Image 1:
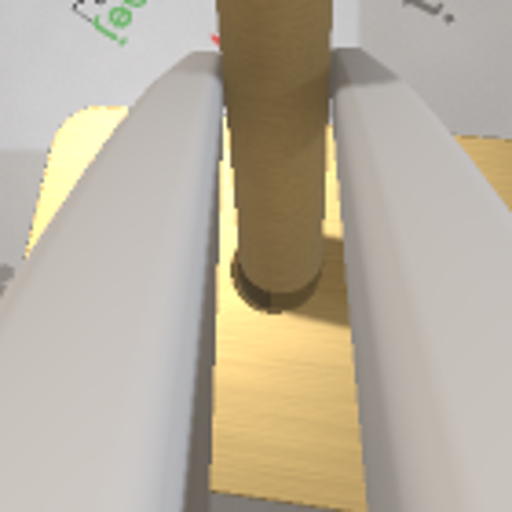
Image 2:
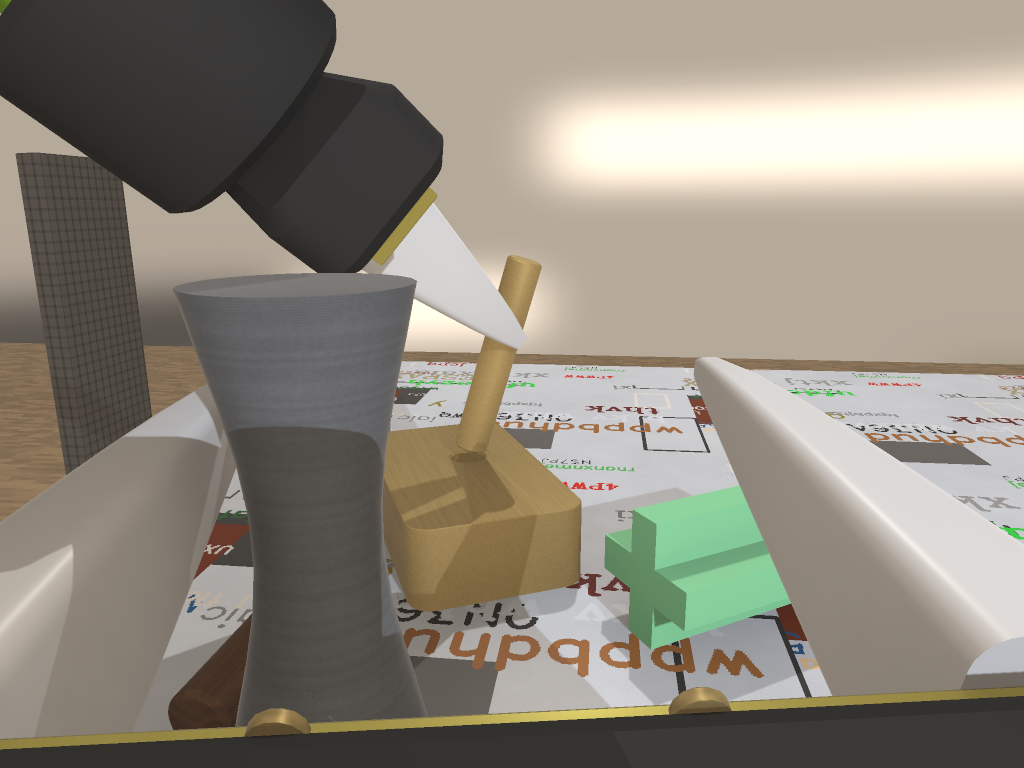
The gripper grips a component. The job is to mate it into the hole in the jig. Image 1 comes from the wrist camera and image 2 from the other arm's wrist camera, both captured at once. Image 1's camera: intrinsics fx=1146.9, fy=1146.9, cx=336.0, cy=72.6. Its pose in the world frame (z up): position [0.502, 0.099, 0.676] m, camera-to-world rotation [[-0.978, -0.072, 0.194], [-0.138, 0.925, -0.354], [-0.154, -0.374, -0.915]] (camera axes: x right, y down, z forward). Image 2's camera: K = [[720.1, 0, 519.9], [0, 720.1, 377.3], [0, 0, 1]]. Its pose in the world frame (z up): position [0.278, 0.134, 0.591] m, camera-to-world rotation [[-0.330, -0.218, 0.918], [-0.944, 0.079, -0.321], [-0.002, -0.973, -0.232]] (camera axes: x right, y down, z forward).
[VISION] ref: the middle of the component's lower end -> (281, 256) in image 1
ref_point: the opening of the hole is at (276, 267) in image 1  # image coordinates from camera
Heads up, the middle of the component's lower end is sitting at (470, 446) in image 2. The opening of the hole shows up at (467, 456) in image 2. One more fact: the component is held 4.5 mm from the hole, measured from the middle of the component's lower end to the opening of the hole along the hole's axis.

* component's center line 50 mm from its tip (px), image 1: (276, 77)
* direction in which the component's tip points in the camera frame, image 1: [-0.03, 0.58, 0.81]
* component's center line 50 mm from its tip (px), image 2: (504, 329)
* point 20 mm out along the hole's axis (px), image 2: (466, 408)
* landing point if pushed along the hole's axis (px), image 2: (470, 457)
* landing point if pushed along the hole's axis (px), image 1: (286, 262)
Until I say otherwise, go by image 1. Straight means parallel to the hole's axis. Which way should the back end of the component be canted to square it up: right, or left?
It should be canted left.
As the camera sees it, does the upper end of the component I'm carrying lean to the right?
Yes
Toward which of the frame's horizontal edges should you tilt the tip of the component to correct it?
Toward the top edge
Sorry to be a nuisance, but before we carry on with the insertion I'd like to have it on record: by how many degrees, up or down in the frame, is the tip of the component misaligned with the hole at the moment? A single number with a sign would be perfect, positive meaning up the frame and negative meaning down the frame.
-13°
